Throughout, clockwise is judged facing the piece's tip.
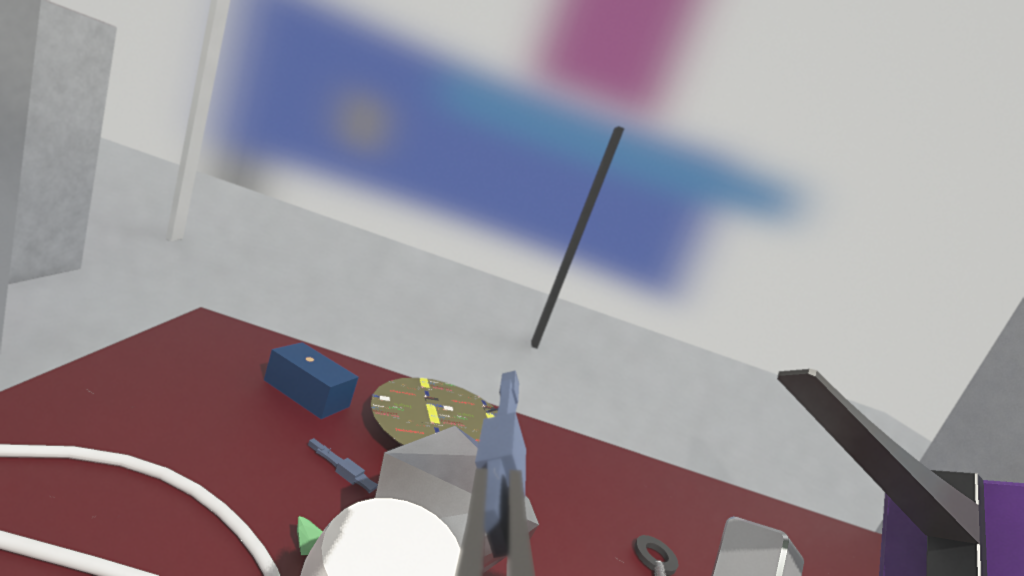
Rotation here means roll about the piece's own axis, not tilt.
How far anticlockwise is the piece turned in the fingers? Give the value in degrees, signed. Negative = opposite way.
-17
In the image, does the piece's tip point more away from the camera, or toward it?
away
